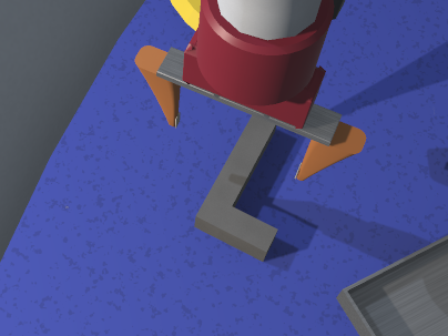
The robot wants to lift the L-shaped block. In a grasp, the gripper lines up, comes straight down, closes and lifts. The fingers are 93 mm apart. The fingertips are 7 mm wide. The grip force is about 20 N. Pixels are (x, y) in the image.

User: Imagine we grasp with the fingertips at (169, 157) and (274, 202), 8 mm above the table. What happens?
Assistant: It's held firmly, and lifts cleanly.
